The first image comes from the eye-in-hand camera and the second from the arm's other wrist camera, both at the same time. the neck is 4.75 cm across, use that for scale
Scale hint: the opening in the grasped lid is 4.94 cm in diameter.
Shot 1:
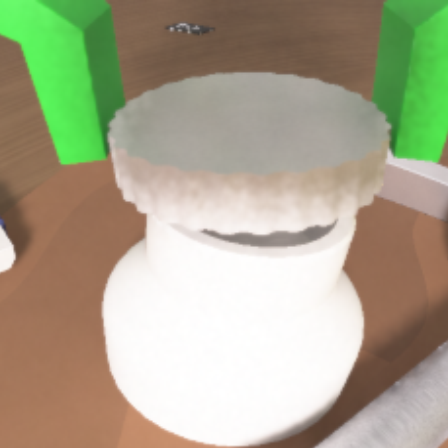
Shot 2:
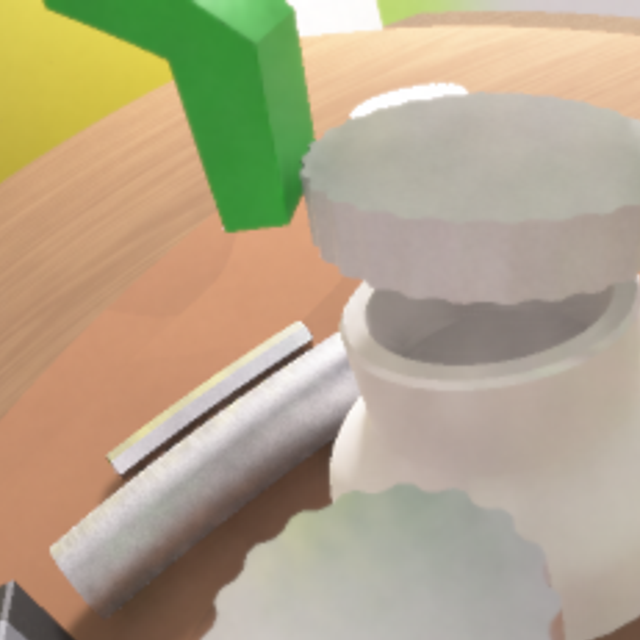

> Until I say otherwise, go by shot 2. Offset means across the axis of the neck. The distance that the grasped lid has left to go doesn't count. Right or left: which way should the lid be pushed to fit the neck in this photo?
It should be pushed to the left.
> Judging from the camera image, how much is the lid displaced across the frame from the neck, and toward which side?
2.8 mm toward the right
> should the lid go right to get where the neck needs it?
no
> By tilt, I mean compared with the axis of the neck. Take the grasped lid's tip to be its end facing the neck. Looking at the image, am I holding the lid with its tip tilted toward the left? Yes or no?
Yes
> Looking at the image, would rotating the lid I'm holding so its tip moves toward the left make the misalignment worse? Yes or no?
Yes
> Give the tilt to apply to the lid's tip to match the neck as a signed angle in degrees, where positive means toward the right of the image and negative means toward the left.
+8°
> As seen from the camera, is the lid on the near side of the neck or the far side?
far
